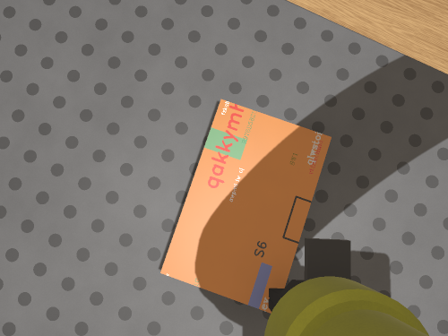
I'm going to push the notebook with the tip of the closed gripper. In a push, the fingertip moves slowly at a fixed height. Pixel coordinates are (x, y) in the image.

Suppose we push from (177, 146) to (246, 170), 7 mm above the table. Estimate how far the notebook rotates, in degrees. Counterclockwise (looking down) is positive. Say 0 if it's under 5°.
-21

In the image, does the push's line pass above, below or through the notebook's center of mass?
Above it

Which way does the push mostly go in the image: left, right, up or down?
right
